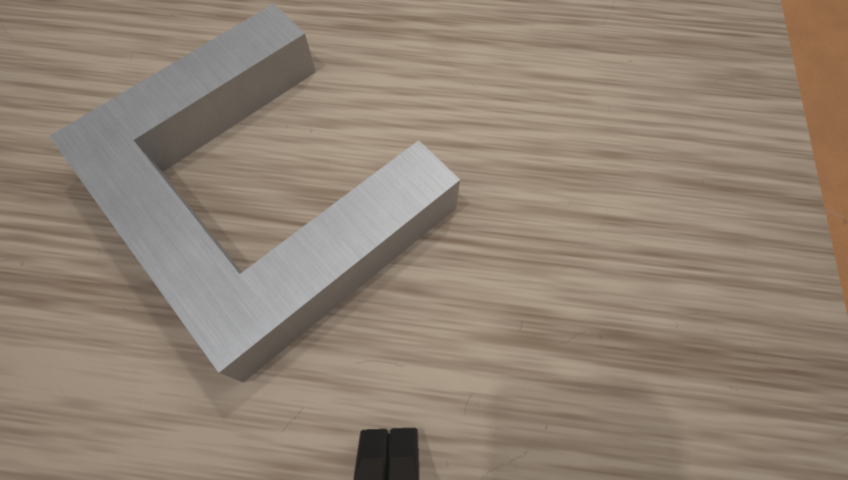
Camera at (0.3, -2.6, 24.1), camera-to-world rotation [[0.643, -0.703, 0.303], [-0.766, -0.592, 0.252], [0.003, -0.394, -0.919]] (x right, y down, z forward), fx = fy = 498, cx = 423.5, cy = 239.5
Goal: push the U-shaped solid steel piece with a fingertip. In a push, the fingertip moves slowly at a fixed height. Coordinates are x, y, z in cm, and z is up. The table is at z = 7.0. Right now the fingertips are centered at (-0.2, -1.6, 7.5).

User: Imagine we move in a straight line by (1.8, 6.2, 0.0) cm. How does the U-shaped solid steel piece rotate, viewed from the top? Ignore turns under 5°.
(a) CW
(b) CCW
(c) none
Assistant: c

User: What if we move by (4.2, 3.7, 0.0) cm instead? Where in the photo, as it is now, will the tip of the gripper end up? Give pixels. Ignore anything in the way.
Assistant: (390, 272)

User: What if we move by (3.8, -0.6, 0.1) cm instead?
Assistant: (480, 362)
